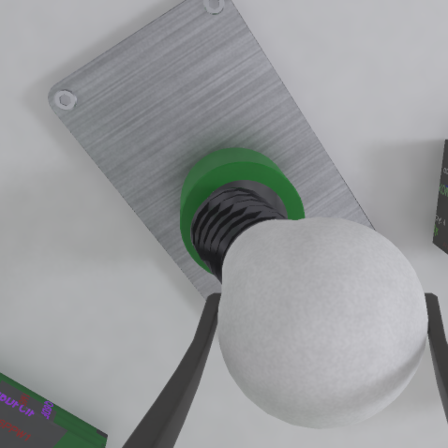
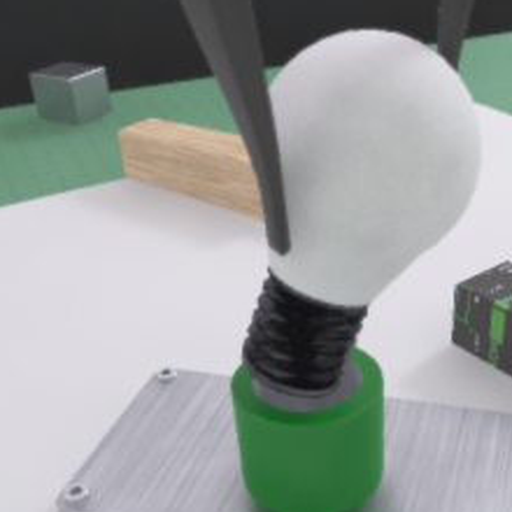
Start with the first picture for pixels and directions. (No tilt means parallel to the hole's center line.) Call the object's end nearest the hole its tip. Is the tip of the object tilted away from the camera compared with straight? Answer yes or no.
no

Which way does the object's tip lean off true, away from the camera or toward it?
Toward

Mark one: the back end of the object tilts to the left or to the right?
right

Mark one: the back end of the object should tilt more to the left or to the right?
left

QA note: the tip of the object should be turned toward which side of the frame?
Right

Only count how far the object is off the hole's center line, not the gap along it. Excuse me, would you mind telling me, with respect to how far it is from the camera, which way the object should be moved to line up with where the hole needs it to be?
Farther from the camera

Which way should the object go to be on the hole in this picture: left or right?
right

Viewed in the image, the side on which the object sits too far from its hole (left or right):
Left

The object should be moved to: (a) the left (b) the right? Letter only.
b
